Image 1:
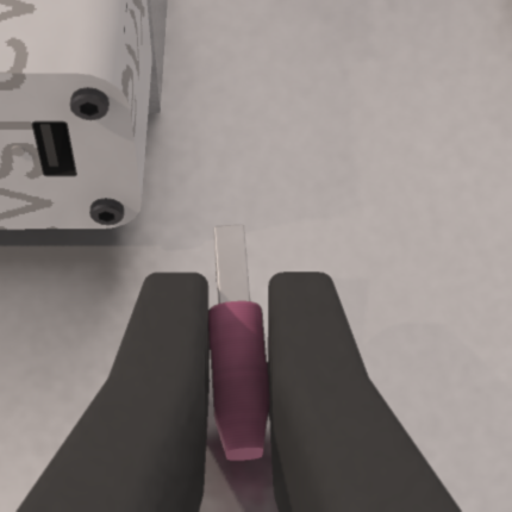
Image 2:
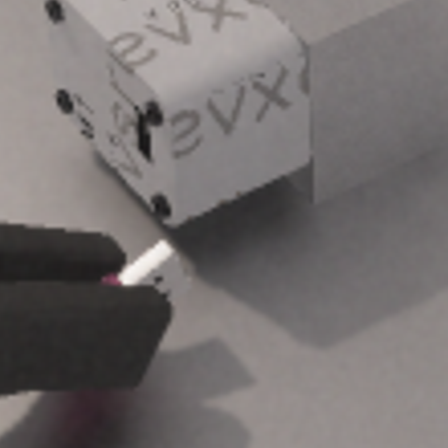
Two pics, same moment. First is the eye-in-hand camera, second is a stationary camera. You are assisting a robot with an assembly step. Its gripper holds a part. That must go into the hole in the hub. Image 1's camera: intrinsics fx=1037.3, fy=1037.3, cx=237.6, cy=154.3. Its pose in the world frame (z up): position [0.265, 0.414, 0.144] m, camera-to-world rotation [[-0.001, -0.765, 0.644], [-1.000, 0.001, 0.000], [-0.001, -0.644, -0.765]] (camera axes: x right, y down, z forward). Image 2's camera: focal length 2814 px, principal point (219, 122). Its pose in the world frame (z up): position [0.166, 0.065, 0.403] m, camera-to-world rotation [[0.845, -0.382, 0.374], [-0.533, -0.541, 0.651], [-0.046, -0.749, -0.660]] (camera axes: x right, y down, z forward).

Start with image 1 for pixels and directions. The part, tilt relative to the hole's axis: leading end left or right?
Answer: Left
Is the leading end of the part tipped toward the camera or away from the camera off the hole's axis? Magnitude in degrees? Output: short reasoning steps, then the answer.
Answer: If it were straight, the part would be seen about 55° from end-on
It's seen about 69° from end-on
Its back end leans 69 - 55 = 14° away from the camera, so its leading end points toward the camera
=> Toward, 14°
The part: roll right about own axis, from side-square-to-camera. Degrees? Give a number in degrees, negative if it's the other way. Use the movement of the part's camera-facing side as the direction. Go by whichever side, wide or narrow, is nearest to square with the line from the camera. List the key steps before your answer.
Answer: Across its leading end, its midline runs from (213, 240) to (243, 238)
Square to the camera, that would run from (213, 240) to (243, 237)
So it's rolled about 2° right
=> 2
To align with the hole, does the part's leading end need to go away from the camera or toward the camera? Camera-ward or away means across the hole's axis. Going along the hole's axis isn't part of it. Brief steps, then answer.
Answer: Image 1: leading end at (228, 239), hole at (54, 149)
Image 2: leading end at (177, 263), hole at (143, 135)
Let g be the gap along the axis, d the offset away from image 1's camera, and s the offset to the right in image 1
s ≈ 26.8 mm
In image 1 it looks 9.5 mm out along the axis: 0.77 g + 0.63 d - 0.07 s = 9.5
In image 2 it looks 25.8 mm across the axis (down is positive): 0.62 d + 0.78 s = 25.8
Solving: g = 8.3 mm, d = 7.9 mm
=> Toward
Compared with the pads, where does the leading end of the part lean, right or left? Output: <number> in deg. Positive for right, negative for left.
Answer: -4
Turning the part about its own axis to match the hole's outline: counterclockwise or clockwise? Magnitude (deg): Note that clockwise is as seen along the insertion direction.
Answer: 0°
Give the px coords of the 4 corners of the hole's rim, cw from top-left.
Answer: (30, 121), (67, 121), (77, 176), (43, 176)
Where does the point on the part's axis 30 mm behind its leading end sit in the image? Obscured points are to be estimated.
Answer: (243, 442)
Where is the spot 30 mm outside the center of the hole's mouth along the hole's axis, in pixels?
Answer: (28, 326)
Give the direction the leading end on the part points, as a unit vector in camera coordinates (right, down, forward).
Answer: [-0.07, -0.90, 0.42]
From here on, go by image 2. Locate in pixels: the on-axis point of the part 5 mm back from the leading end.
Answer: (157, 279)
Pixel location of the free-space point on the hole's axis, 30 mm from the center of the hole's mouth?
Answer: (13, 193)
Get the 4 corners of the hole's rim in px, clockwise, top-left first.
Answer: (134, 104), (148, 118), (152, 165), (139, 151)
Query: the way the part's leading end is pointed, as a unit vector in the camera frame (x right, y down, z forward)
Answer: [0.76, -0.60, 0.24]
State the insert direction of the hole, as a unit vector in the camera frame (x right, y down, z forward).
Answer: [0.85, -0.38, 0.37]
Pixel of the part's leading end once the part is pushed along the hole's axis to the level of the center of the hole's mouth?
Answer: (214, 246)
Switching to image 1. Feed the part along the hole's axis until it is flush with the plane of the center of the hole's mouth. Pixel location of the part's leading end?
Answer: (229, 194)
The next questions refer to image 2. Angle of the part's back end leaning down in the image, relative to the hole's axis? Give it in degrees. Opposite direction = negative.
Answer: 13
